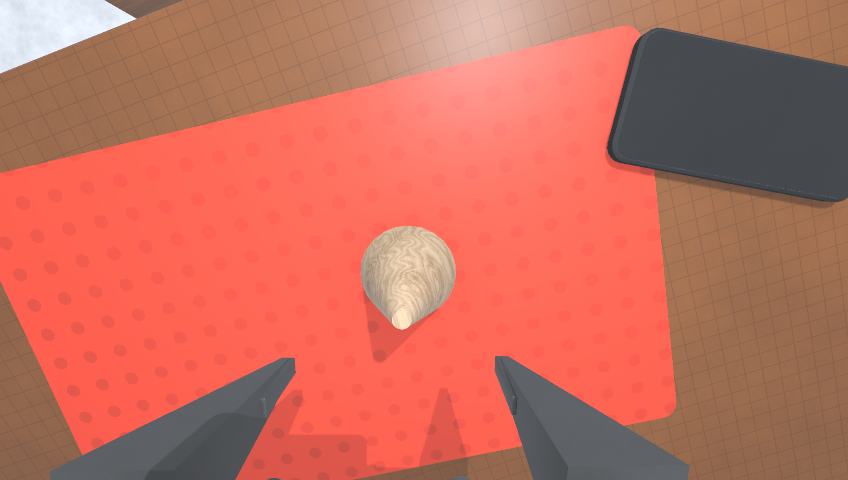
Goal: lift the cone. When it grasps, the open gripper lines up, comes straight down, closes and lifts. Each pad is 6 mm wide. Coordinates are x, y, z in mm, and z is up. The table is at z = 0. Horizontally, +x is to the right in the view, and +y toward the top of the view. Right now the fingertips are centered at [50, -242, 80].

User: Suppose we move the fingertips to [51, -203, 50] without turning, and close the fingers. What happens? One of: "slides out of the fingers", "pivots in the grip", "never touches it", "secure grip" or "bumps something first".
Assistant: never touches it

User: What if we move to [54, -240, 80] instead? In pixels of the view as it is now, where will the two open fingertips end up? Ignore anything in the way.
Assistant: [305, 360] and [505, 358]

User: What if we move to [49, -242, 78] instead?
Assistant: [295, 362] and [491, 360]

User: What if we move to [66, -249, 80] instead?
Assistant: [340, 381] and [537, 380]

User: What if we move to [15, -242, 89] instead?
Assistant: [184, 380] and [400, 378]
